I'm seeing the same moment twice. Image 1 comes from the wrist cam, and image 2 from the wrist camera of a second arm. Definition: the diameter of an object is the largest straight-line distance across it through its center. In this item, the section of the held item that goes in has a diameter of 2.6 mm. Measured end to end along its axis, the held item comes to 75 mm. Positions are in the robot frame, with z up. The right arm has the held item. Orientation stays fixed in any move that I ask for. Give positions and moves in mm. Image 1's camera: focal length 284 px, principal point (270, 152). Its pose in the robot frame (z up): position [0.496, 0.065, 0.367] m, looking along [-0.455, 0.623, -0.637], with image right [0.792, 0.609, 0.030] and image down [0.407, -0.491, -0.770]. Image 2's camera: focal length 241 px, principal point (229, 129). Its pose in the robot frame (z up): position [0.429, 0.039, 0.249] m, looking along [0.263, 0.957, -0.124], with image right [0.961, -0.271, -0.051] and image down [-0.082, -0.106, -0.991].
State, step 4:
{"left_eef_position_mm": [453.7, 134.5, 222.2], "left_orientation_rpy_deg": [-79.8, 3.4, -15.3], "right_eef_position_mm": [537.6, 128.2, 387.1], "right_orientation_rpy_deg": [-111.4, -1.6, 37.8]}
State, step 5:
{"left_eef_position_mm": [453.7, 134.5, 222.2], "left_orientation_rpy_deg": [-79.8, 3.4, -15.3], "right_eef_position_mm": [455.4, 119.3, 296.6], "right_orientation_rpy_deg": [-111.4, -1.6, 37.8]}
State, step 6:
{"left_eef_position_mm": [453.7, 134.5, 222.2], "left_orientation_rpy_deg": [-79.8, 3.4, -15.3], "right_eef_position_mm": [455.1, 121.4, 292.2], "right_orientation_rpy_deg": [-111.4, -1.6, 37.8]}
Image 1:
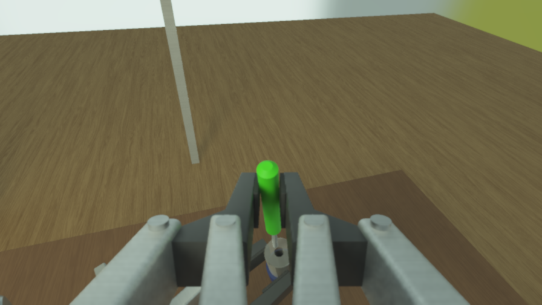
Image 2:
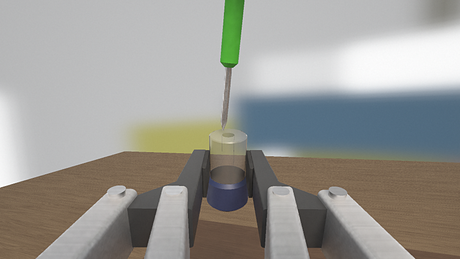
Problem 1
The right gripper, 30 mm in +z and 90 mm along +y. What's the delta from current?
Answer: [0.0, 90.0, 30.0]

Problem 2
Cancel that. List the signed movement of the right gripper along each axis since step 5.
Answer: [-0.3, 2.1, -4.4]
